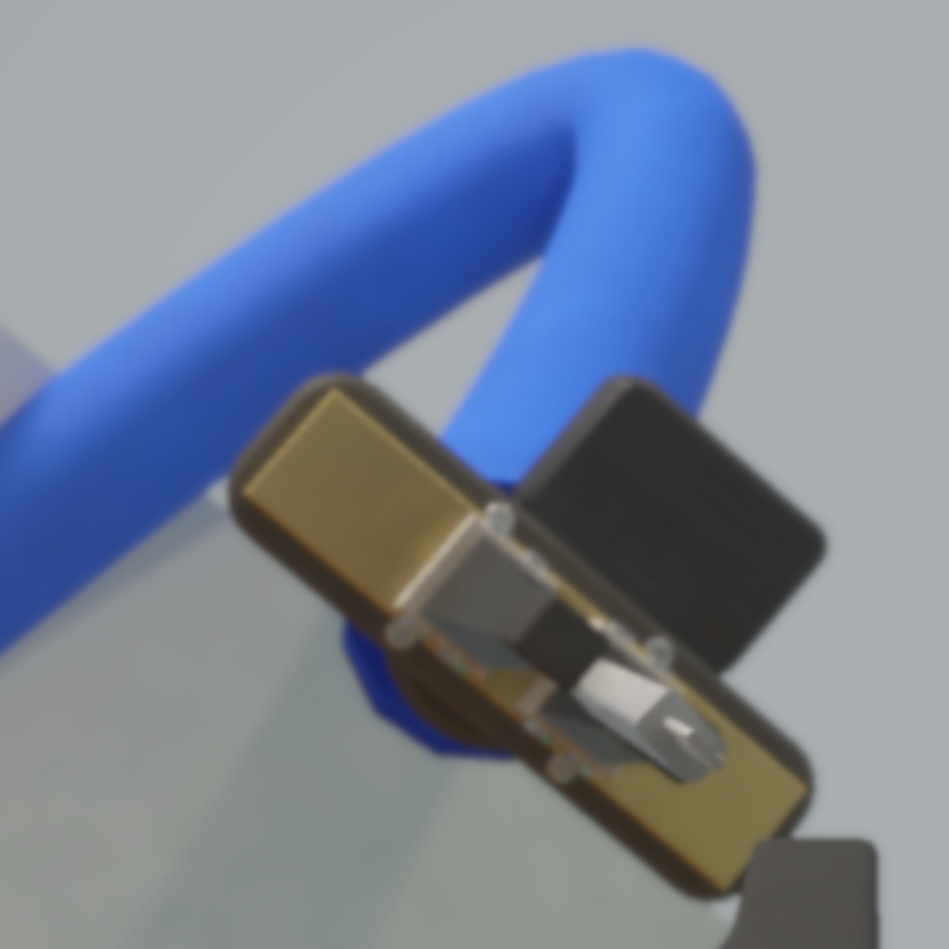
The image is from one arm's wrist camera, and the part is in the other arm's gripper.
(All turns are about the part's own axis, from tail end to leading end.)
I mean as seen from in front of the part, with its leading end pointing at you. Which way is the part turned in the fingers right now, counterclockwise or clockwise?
Clockwise
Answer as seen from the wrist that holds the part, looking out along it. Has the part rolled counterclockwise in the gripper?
Yes
